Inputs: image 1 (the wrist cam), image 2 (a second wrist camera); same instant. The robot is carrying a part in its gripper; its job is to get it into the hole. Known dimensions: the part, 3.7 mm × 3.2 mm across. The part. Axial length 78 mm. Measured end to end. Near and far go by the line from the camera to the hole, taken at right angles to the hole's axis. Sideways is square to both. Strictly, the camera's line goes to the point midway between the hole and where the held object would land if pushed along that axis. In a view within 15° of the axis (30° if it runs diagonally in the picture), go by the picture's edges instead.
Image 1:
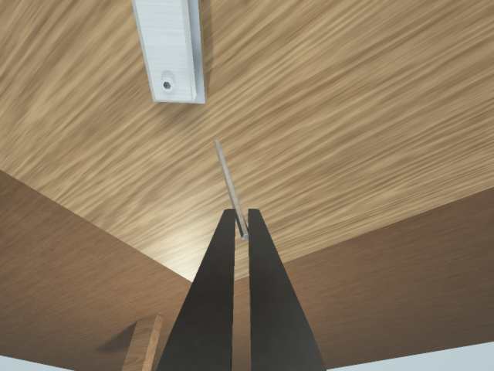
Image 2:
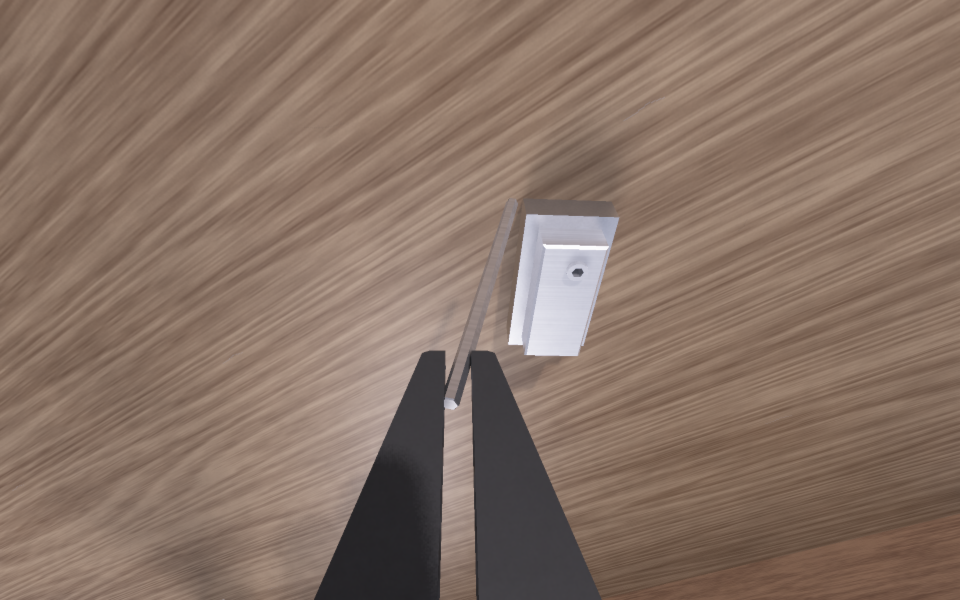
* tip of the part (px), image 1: (216, 141)
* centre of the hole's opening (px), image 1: (167, 85)
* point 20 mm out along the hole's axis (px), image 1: (157, 98)
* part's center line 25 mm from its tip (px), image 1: (223, 163)
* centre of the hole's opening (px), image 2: (577, 272)
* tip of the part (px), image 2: (512, 202)
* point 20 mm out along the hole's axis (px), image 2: (589, 309)
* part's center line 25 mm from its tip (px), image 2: (498, 248)
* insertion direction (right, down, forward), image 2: [-0.02, -0.65, 0.76]
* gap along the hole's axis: 7.3 mm
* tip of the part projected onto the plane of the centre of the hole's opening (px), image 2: (510, 191)
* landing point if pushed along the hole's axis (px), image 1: (217, 136)

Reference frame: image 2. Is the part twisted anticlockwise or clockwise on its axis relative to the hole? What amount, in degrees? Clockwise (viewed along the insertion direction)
Hard to tell from this view: probably between 4.0° clockwise and 26.0° anticlockwise. I'd look again from closer, or from another side.

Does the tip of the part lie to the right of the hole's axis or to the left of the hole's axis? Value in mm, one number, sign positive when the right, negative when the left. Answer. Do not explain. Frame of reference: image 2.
-15.0

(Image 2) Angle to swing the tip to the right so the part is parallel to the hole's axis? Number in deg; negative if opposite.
-12.9

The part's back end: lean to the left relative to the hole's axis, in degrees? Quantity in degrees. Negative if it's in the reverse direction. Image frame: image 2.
12.9

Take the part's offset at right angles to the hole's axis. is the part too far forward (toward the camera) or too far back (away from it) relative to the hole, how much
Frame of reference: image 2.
too far forward, 38.8 mm

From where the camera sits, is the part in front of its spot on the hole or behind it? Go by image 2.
in front
